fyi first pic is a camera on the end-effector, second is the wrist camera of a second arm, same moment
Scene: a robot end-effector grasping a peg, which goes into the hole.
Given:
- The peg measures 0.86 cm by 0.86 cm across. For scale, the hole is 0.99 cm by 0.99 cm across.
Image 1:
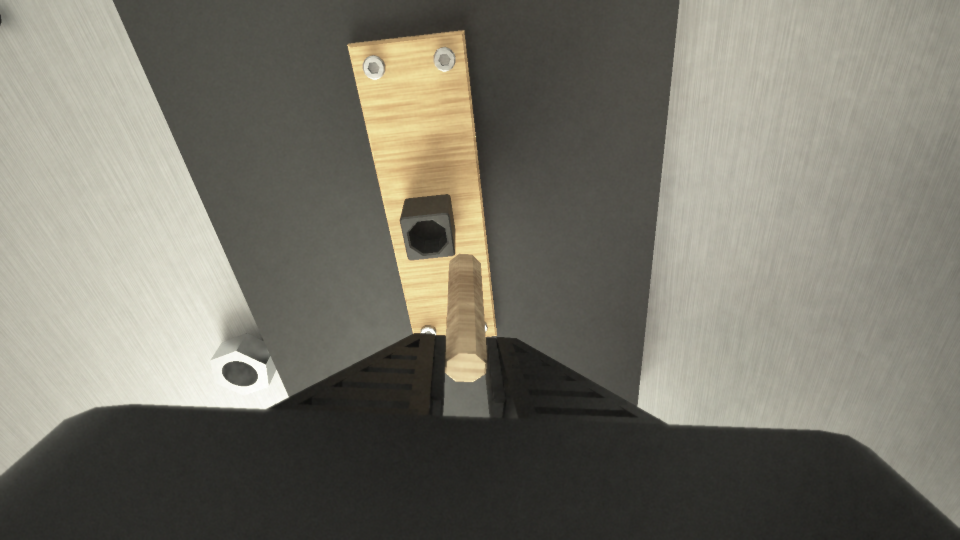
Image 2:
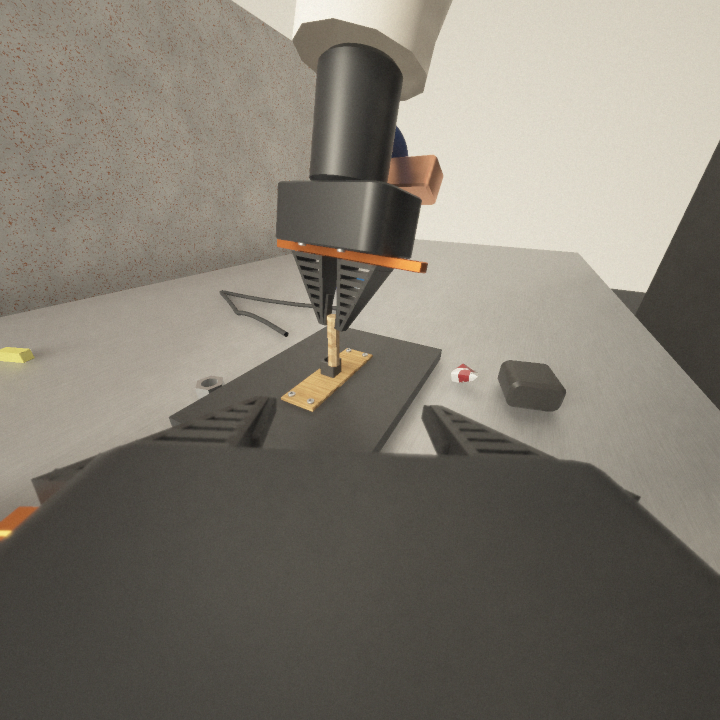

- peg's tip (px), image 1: [464, 266]
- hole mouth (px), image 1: [427, 238]
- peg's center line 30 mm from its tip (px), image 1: [465, 338]
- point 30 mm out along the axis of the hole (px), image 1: [419, 304]
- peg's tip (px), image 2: [334, 364]
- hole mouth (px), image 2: [330, 359]
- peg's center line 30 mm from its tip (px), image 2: [333, 328]
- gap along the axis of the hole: 2 mm
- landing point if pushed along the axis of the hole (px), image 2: [334, 366]
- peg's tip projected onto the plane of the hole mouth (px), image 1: [464, 262]
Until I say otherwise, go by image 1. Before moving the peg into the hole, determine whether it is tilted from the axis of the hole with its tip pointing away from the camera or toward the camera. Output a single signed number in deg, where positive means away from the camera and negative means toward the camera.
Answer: 0
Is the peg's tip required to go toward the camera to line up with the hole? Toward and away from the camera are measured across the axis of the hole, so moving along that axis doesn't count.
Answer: yes
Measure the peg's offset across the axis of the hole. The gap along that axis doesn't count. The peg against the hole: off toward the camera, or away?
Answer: away
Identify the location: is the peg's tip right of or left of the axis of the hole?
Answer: right
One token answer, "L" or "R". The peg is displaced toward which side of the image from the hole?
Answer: R
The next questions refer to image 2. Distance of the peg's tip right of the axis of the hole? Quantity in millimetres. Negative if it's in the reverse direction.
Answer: 2
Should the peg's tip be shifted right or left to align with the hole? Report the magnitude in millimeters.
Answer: left, 2 mm
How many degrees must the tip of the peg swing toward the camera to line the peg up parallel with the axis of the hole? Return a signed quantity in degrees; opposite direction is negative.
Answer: 0
